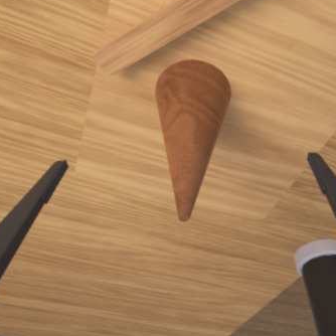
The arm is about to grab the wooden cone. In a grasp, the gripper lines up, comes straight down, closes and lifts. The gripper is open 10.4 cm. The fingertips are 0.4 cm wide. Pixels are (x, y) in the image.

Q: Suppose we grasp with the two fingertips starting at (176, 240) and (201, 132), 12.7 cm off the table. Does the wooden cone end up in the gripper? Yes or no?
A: Yes
